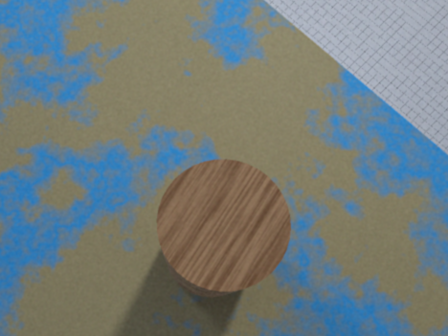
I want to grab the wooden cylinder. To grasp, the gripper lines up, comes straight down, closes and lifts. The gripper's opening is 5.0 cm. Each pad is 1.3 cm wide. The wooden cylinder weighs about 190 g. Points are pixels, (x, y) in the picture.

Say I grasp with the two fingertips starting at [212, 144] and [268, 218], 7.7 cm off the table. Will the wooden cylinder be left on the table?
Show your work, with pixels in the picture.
Way in: a finger hits the wooden cylinder at [281, 230].
Answer: Yes
